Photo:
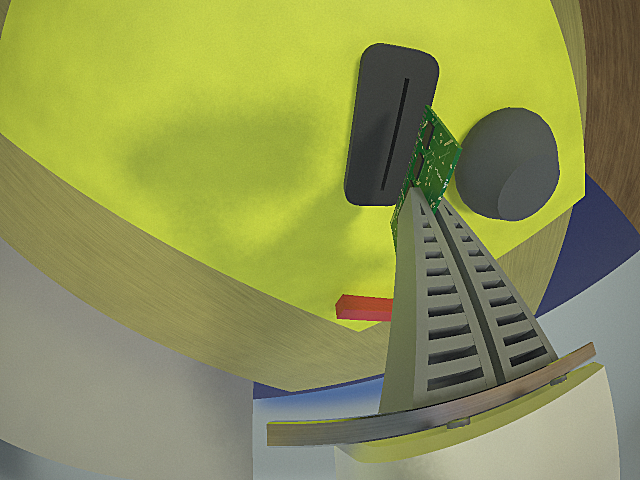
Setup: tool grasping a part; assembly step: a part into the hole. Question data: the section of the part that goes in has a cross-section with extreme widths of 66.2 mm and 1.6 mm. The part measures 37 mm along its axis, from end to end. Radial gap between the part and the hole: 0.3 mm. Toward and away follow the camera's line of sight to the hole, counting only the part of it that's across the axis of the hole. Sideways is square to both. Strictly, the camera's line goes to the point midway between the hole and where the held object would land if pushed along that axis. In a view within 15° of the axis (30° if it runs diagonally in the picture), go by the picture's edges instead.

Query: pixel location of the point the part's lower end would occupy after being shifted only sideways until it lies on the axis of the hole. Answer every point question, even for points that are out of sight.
(409, 163)
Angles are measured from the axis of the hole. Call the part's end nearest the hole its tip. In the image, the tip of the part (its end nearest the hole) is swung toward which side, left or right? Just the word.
right
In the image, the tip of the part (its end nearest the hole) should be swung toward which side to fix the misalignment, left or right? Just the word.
left
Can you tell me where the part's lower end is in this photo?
(408, 171)
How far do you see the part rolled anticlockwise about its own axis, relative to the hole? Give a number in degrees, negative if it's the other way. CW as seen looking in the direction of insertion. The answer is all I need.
0
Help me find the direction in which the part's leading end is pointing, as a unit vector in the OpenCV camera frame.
[0.06, -0.72, 0.69]
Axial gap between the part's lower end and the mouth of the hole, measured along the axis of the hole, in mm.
23.9 mm
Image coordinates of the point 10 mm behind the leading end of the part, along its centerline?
(412, 183)
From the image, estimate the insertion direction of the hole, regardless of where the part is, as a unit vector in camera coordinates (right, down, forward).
[-0.06, -0.71, 0.71]
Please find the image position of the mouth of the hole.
(394, 139)
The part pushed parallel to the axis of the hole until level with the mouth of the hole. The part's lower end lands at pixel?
(393, 146)
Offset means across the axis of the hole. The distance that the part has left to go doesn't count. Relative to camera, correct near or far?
Near
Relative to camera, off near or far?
Far
